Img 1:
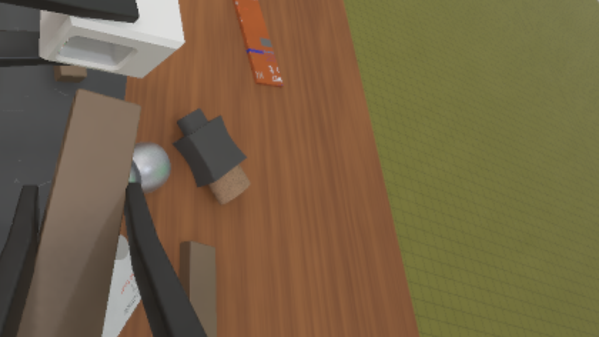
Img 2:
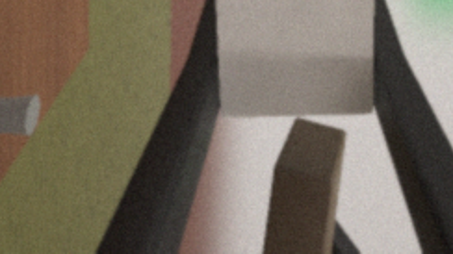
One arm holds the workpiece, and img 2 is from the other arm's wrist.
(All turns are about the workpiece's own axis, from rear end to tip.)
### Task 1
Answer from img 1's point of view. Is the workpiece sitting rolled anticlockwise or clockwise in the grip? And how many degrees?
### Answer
clockwise, 10 degrees

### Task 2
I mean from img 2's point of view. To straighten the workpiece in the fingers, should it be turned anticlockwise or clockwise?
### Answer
clockwise

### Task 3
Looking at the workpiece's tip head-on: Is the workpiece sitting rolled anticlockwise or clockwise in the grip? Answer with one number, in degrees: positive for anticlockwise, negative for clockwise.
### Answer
10
